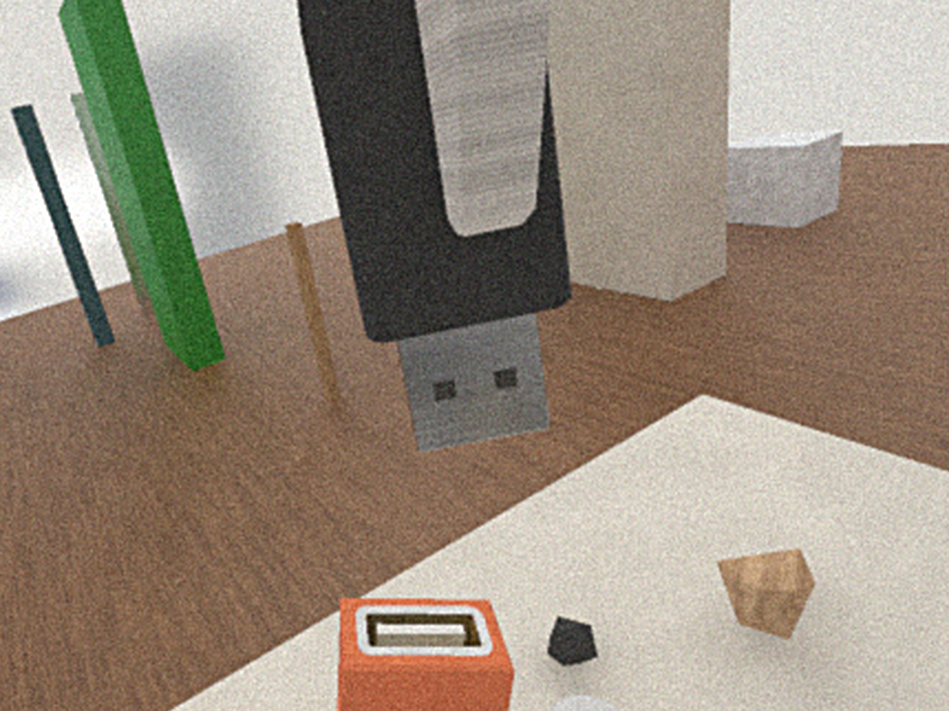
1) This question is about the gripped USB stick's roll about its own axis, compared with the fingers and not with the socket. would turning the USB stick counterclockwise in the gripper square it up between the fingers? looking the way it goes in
yes
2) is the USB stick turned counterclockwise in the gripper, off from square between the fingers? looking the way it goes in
no
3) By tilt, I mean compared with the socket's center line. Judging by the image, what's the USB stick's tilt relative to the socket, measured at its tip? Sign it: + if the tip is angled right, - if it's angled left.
14°
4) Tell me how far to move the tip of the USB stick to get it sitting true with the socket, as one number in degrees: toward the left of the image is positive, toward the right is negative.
14°
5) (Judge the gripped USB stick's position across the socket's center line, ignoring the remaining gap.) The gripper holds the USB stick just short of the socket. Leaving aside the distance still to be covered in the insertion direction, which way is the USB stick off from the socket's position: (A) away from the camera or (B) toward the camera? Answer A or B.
B
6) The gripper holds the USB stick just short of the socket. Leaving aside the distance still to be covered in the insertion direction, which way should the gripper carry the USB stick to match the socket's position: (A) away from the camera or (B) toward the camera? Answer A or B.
A
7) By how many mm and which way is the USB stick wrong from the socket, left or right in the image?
3.6 mm right
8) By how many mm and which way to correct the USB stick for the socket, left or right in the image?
3.6 mm left
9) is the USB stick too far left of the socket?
no
